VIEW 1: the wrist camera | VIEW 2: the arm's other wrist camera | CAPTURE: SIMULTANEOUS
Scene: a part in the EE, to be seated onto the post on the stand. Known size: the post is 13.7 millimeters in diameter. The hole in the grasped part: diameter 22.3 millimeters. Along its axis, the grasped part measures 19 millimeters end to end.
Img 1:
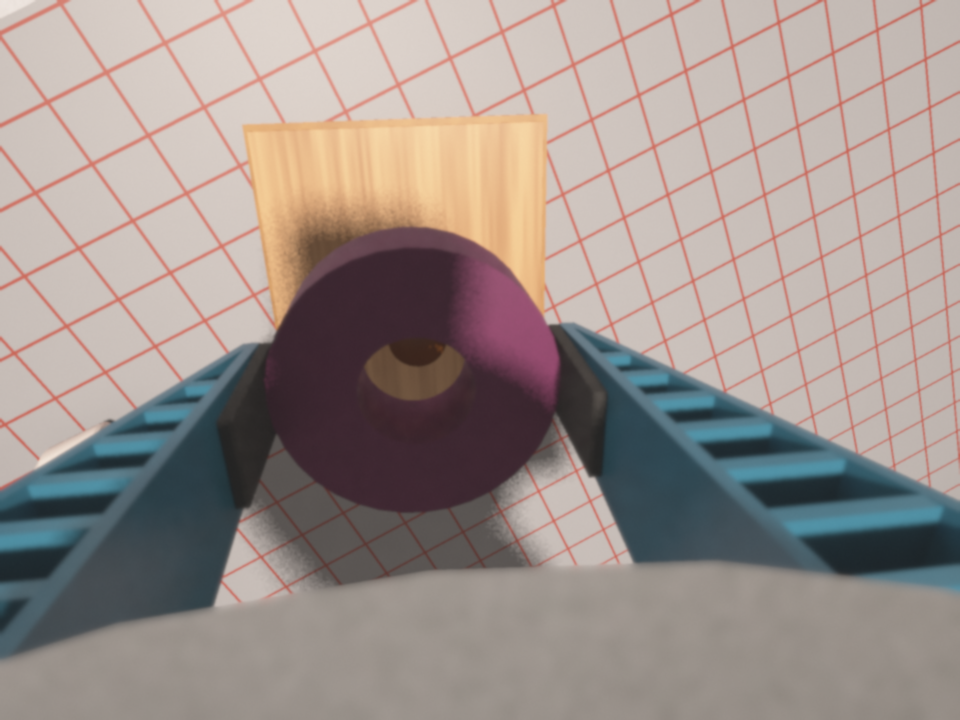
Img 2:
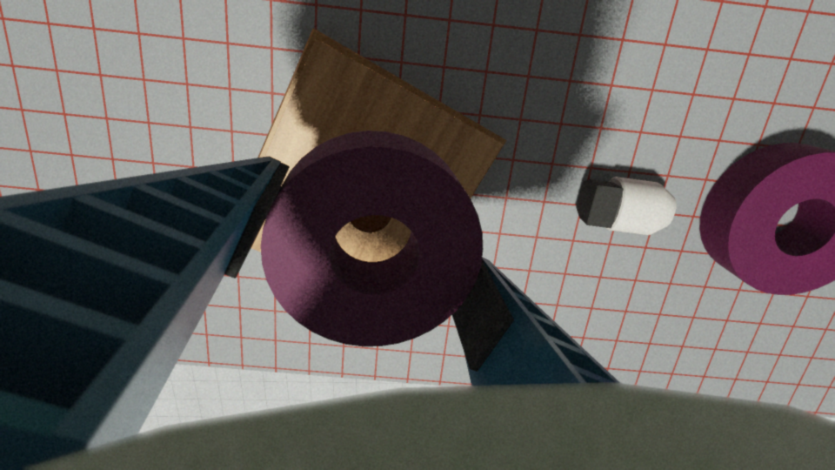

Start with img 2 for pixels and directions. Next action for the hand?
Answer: It's lined up and straight, so guide it straight on.
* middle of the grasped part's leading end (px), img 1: (414,354)
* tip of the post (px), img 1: (417,339)
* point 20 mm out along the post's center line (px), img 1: (419,373)
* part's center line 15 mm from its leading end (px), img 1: (416,383)
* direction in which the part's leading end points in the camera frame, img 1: [-0.11, -0.40, 0.91]
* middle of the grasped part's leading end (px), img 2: (373,227)
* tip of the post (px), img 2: (369,212)
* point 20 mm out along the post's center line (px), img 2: (371,240)
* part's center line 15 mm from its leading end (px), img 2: (374,249)
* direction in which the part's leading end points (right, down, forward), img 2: [-0.11, -0.40, 0.91]
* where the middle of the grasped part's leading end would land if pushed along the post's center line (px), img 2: (372,214)
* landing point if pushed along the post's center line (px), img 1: (413,339)
